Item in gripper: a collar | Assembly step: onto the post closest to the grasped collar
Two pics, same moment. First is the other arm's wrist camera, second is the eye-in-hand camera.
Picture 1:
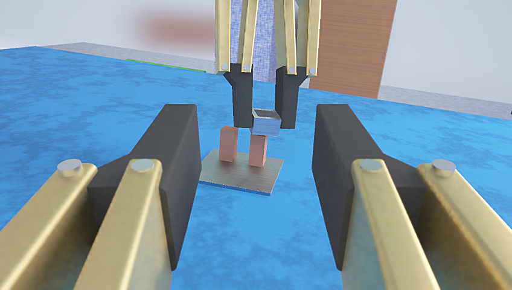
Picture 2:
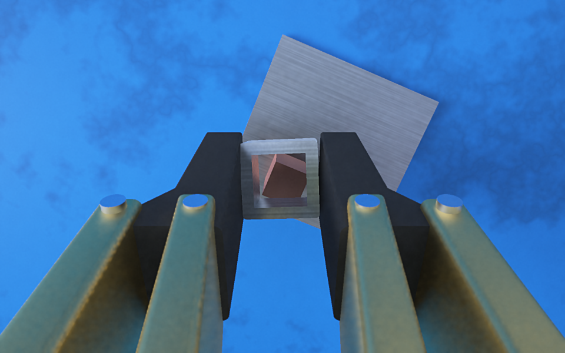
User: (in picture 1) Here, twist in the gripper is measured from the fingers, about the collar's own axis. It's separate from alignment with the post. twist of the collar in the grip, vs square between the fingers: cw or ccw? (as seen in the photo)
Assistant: ccw
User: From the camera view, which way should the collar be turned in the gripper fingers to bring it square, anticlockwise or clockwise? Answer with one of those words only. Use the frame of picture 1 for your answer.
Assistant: clockwise
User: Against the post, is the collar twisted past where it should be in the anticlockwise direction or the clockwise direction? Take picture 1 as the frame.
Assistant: anticlockwise
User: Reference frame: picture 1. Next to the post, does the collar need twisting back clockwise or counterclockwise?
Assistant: clockwise
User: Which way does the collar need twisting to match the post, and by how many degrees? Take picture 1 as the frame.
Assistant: Clockwise, 25°
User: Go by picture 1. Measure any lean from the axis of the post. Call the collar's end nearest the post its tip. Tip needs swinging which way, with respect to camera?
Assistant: Toward the camera.
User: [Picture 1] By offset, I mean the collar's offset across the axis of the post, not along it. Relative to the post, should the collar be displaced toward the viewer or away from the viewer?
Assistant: Away from the viewer
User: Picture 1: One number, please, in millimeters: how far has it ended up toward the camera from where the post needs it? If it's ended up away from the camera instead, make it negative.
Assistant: +4 mm
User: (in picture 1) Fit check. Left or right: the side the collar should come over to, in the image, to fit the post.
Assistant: Left
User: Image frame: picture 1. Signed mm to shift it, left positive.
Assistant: 2 mm
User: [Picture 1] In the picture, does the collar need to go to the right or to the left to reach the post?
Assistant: It needs to go to the left.
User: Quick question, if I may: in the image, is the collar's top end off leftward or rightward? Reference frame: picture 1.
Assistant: It is off 5° rightward.
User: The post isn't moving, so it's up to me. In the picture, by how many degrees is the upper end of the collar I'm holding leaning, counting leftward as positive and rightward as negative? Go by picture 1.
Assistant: -5°
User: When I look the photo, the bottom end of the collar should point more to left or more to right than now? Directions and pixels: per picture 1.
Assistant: right
